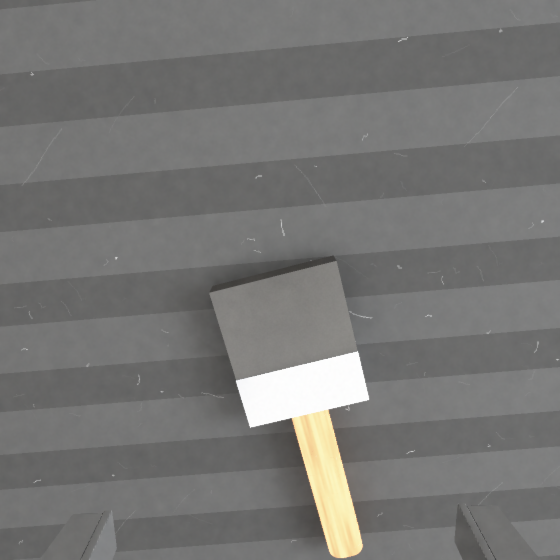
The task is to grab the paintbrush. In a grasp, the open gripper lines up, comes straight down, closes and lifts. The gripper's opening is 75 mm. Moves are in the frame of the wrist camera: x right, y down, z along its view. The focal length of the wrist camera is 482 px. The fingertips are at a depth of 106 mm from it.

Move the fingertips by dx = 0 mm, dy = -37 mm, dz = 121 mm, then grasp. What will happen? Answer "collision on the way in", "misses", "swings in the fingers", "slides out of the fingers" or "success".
success

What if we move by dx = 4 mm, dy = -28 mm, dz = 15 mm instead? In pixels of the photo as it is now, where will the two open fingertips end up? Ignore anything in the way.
[150, 387] and [448, 381]

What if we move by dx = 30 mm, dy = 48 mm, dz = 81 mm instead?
[262, 544] and [456, 540]
